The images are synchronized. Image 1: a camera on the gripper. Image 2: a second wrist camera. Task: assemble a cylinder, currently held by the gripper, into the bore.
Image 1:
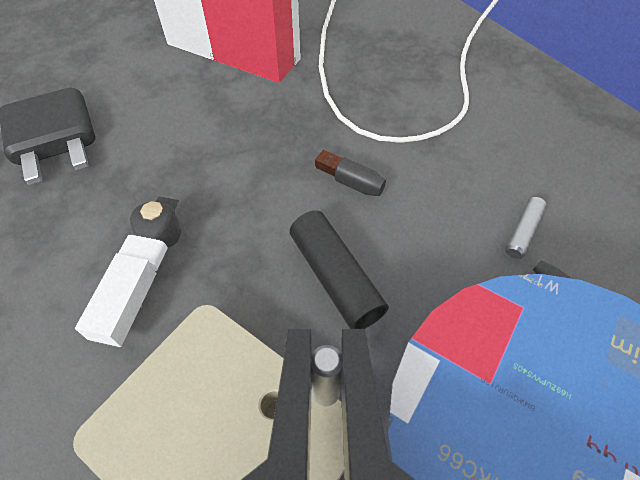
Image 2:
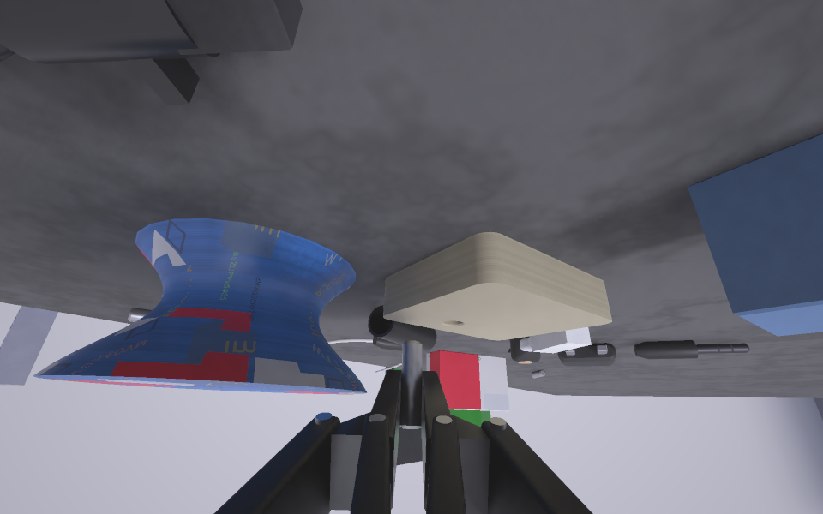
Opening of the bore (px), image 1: (273, 404)
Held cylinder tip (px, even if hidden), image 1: (326, 393)
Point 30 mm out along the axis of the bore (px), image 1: (264, 378)
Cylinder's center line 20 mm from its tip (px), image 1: (326, 375)
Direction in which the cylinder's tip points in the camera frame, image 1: [0.00, 0.55, 0.84]
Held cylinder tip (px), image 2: (412, 341)
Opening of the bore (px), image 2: (452, 323)
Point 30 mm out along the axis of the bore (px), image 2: (454, 397)
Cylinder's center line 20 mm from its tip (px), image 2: (411, 391)
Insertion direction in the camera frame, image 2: [0.03, -0.91, 0.40]
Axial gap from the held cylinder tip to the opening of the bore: 0.008 m
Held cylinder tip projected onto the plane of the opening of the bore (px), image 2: (413, 323)
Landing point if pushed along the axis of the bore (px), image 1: (325, 400)

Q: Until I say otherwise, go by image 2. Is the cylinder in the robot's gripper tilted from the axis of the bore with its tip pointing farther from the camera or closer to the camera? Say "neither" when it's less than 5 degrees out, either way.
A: neither

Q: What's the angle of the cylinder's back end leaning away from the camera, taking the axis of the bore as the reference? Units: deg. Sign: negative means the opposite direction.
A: 0

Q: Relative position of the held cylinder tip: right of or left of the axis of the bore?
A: Left

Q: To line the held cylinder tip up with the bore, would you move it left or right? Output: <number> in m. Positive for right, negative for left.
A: 0.018

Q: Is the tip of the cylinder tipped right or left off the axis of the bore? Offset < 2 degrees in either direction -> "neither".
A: neither

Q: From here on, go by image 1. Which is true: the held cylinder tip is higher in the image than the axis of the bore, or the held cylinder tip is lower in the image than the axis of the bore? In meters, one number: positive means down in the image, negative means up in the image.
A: -0.001

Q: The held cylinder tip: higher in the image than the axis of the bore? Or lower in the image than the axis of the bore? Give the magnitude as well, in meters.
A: 0.001 m higher
